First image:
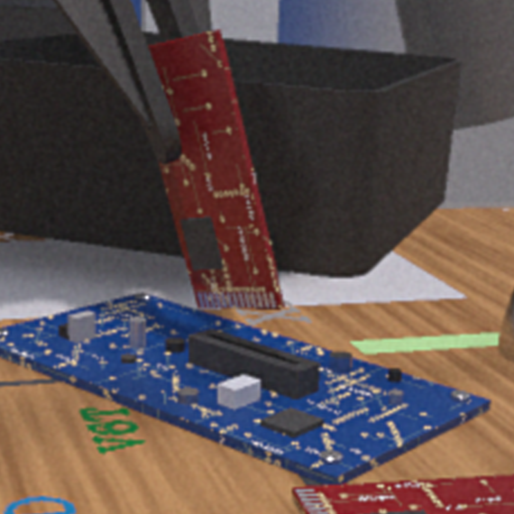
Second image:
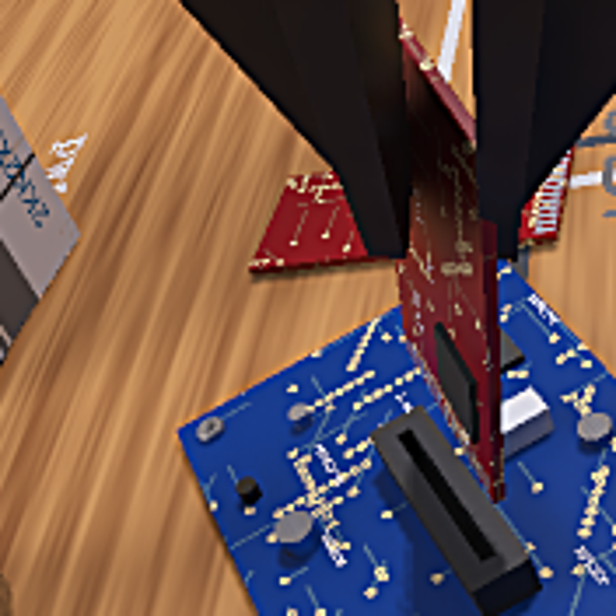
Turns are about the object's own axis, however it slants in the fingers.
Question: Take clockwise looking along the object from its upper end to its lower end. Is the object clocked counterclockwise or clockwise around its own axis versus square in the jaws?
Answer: Counterclockwise
